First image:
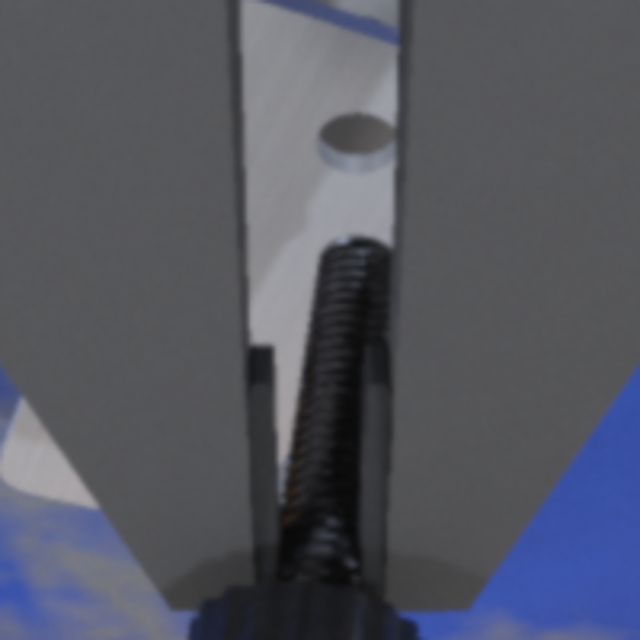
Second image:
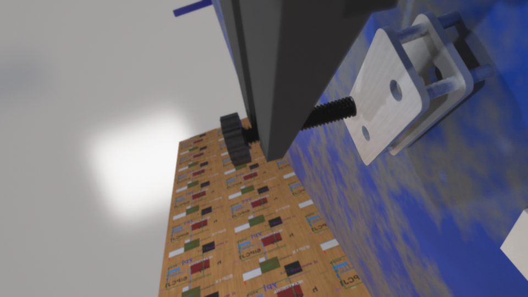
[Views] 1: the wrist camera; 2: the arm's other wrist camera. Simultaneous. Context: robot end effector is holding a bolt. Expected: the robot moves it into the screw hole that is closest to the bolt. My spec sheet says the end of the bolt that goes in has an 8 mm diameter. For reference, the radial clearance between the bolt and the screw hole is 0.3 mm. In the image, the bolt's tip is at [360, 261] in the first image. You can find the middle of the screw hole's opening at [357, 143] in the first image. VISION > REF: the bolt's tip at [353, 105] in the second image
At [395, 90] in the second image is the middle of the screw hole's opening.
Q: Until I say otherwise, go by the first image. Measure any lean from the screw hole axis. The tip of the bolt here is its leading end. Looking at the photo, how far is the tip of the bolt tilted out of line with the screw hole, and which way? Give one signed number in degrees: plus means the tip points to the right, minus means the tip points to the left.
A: 5°

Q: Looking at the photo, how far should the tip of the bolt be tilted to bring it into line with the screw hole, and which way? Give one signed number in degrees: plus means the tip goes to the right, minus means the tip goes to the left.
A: -5°

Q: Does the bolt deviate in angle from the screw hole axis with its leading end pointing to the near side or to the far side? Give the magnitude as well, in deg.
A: 0°
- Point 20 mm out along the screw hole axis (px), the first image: [356, 287]
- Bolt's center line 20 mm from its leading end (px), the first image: [337, 428]
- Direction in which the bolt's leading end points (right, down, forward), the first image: [0.11, -0.86, 0.49]
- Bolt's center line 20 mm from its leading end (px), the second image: [300, 120]
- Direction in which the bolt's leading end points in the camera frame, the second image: [0.96, -0.28, -0.01]
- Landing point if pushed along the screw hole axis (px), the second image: [396, 90]
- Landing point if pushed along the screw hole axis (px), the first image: [360, 139]

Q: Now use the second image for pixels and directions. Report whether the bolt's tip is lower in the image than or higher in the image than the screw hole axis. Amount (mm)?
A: 0.1 mm higher
